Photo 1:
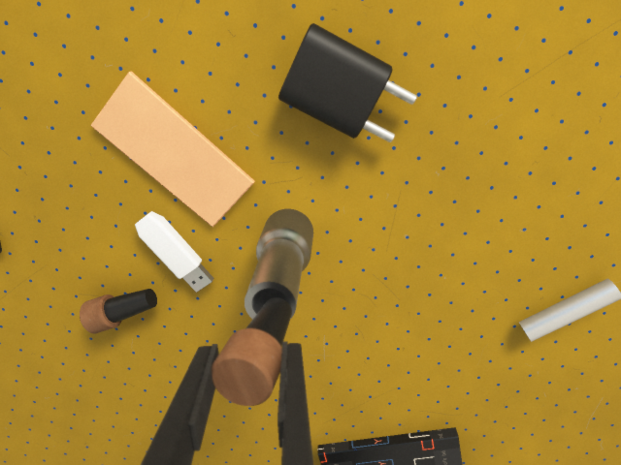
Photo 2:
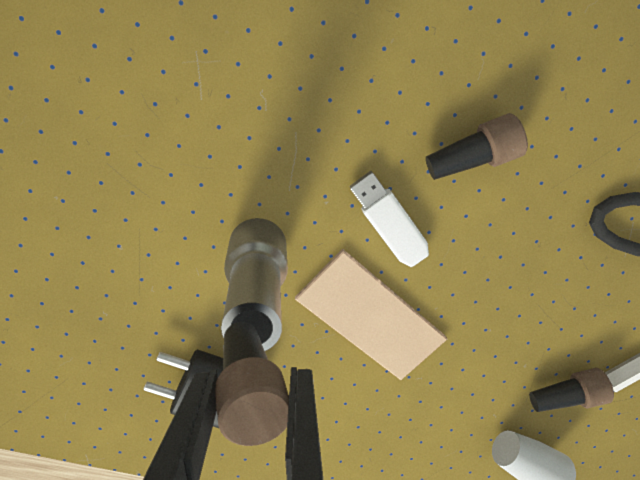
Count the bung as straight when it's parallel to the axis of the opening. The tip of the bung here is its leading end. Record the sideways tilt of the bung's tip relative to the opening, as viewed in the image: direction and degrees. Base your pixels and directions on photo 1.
Right, 9°

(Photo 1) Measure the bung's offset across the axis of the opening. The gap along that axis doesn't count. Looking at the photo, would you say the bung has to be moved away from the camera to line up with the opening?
Yes

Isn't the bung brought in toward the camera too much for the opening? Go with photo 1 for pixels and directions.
Yes

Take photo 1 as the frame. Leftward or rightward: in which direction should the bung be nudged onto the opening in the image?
Leftward

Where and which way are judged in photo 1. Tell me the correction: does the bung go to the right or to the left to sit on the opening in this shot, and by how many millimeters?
To the left, 3.4 millimeters
